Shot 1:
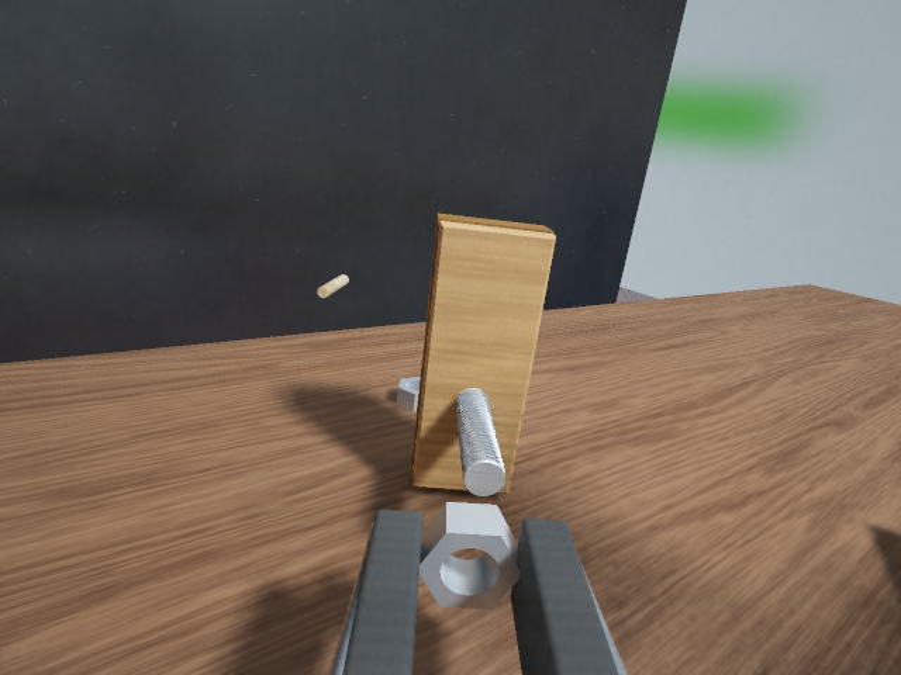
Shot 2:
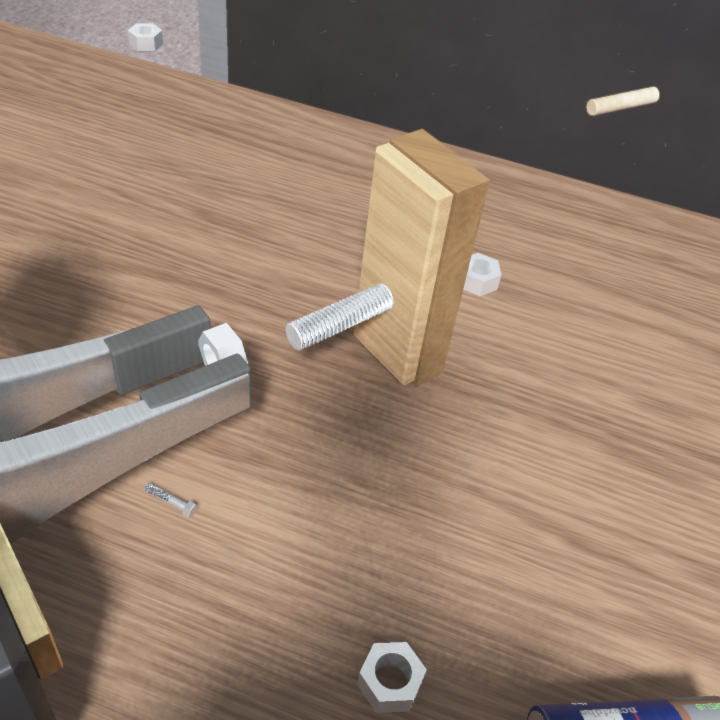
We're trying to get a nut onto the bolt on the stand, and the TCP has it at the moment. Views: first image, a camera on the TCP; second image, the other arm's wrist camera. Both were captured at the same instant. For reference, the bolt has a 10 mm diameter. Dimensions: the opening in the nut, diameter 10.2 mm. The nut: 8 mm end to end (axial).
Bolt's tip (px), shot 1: (484, 479)
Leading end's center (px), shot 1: (467, 537)
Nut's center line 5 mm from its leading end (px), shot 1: (468, 557)
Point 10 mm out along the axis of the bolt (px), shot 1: (489, 508)
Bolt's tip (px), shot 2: (293, 337)
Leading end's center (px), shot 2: (235, 349)
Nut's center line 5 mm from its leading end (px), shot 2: (221, 355)
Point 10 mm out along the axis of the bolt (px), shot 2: (267, 348)
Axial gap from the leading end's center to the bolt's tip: 18.9 mm
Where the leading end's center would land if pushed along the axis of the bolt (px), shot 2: (284, 327)
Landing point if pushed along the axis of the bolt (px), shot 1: (462, 477)

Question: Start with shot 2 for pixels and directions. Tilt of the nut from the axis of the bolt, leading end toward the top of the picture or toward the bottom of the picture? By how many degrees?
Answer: Down, 2°

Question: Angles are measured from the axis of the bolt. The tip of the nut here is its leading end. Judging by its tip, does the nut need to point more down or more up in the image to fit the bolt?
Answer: up

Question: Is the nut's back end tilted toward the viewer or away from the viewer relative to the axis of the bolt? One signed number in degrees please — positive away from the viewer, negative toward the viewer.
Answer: 1

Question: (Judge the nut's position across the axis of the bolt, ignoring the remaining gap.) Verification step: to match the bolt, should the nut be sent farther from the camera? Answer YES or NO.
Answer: NO

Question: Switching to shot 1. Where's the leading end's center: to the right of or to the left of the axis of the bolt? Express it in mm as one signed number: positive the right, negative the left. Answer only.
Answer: -5.0

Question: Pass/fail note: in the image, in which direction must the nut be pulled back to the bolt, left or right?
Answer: Right
